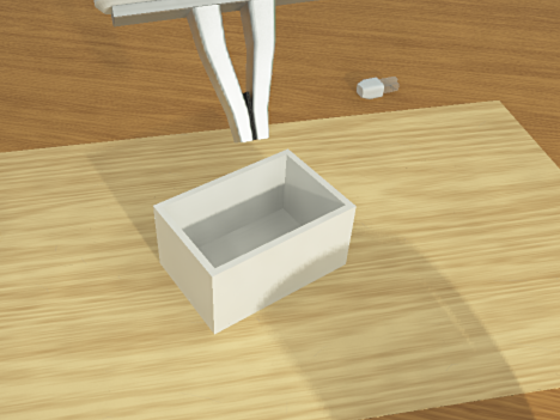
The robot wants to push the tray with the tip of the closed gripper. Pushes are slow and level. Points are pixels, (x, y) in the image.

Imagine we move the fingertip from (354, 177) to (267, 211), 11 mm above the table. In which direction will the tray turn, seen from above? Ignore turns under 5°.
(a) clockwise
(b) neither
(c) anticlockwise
c
